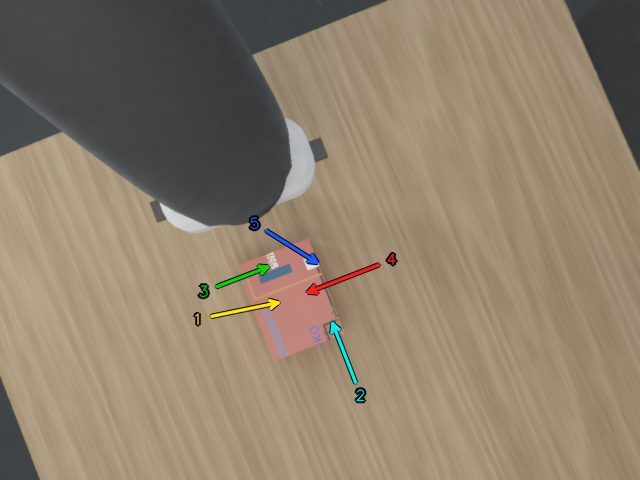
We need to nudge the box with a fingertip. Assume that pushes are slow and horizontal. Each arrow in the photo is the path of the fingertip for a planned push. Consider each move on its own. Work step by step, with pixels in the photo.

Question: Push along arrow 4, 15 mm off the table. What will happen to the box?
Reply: Center of mass: (291, 299)
Path: (378, 264) to (308, 292)
The line of the push goes through the center of mass.
That leaves almost no lever to turn it.
Answer: It slides along with almost no turn.

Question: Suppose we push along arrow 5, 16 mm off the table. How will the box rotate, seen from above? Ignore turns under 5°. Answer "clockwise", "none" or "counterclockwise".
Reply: Center of mass: (291, 299)
Path: (266, 230) to (316, 262)
Looking along the push, its line passes 34 mm left of the center of mass.
Pushing on the left turns it clockwise.
Answer: clockwise

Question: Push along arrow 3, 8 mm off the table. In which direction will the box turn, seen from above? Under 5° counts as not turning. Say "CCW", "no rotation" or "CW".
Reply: Center of mass: (291, 299)
Path: (216, 286) to (267, 267)
Looking along the push, its line passes 30 mm left of the center of mass.
Pushing on the left turns it clockwise.
Answer: CW
